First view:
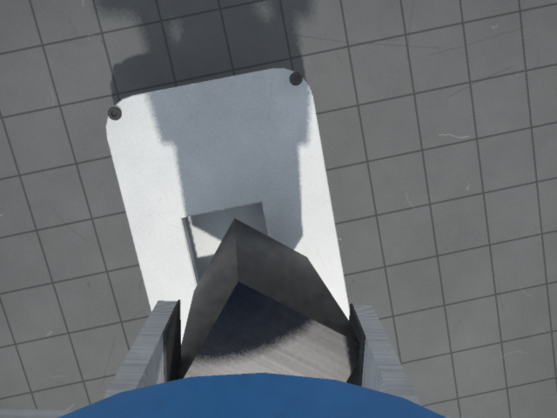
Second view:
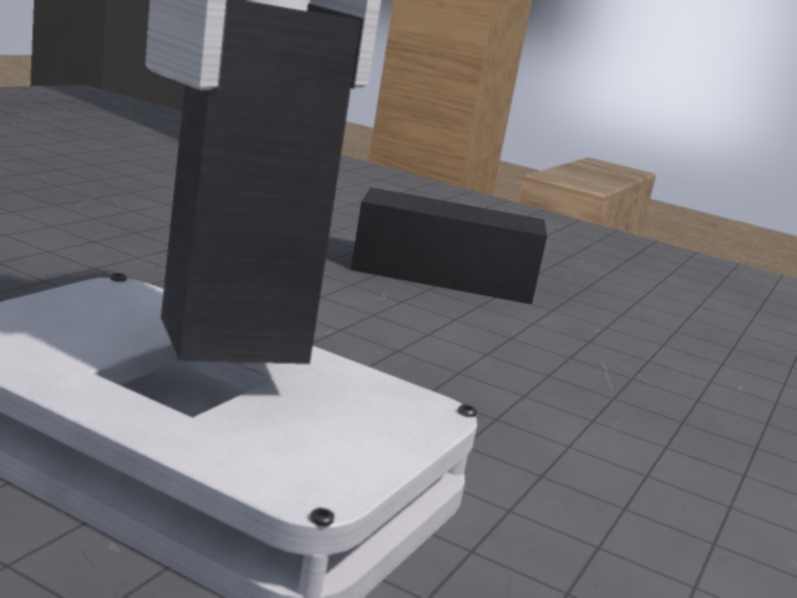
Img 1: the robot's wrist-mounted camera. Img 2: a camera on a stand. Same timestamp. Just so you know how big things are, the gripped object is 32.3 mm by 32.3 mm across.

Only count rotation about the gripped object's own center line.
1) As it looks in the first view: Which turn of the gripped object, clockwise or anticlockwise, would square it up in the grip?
Anticlockwise
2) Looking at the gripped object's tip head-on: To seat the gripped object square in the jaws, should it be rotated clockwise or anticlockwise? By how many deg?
27.7 degrees clockwise
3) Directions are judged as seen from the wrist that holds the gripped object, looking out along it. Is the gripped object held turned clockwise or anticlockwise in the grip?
Clockwise
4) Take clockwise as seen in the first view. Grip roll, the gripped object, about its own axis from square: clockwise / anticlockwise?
Clockwise
